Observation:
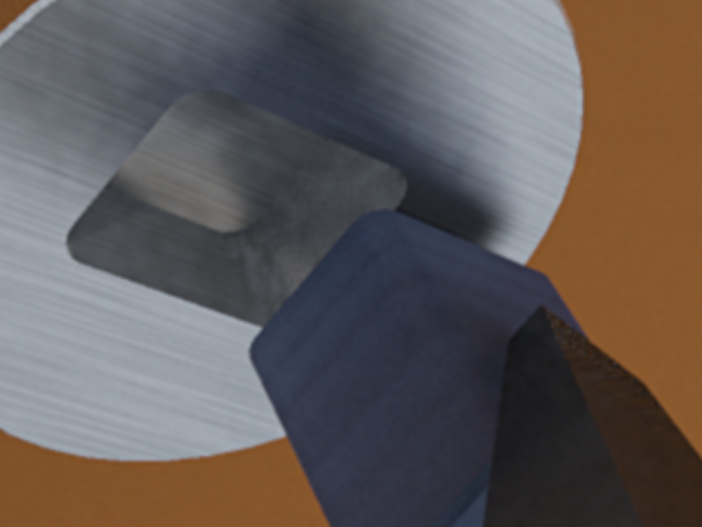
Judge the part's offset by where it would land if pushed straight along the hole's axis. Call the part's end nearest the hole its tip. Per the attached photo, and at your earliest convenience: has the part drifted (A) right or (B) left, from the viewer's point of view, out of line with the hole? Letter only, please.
A
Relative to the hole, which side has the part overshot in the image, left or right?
Right
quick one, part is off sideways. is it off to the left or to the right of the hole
to the right
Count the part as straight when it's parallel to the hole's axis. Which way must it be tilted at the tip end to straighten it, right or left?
right
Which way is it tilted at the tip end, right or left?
left
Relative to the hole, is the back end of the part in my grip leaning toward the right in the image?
Yes
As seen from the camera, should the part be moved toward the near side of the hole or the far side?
near
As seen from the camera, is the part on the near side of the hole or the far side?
far
